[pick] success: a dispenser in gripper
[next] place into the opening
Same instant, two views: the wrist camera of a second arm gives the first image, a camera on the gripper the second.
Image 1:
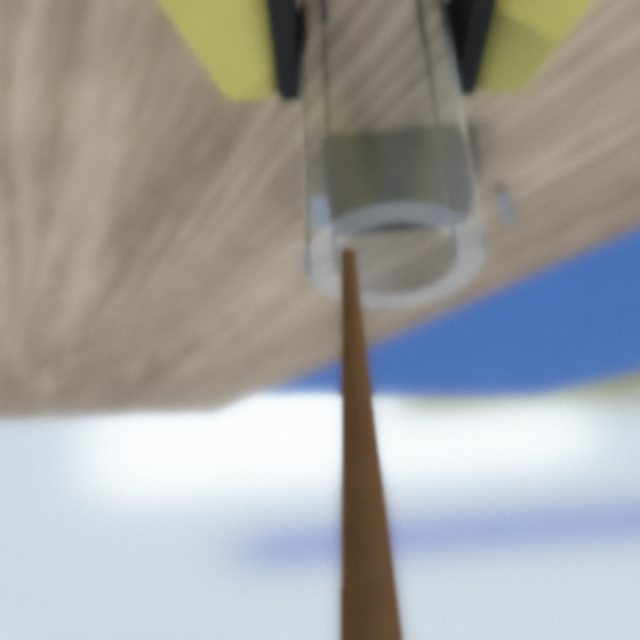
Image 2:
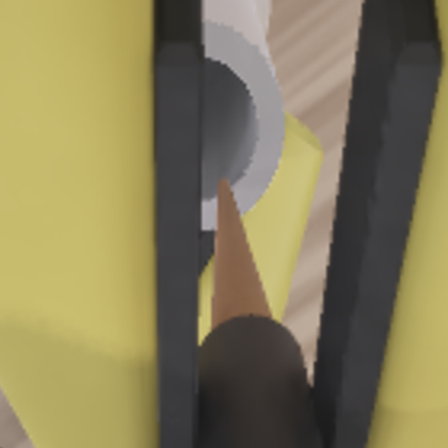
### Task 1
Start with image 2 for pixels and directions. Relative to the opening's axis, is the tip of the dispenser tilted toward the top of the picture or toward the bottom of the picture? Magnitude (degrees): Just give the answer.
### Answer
0°

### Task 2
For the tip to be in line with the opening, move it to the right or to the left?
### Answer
left

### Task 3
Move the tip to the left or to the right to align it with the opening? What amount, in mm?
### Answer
left, 2.2 mm

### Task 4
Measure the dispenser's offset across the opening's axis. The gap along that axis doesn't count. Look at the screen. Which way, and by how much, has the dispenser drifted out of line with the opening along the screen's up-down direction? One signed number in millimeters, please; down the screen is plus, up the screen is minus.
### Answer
+3.7 mm

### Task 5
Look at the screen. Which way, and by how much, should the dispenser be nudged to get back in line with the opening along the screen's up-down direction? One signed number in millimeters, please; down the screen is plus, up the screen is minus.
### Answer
-3.7 mm
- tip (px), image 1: (348, 252)
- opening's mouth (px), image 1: (395, 261)
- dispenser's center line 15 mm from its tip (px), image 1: (359, 436)
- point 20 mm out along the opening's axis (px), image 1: (419, 507)
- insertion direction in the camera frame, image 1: [-0.06, -0.90, 0.44]
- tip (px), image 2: (223, 184)
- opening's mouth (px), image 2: (198, 131)
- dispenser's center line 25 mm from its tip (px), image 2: (236, 286)
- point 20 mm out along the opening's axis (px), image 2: (204, 203)
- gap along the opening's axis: 0.5 mm
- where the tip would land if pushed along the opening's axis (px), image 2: (223, 183)
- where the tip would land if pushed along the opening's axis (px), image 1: (347, 247)

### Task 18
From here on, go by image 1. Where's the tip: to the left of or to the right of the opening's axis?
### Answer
left

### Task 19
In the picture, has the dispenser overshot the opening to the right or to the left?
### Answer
It has overshot to the left.

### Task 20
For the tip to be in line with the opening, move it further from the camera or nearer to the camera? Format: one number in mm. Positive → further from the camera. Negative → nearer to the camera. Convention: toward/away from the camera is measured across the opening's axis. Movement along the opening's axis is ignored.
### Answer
+2.3

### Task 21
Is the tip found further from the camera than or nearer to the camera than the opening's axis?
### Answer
nearer
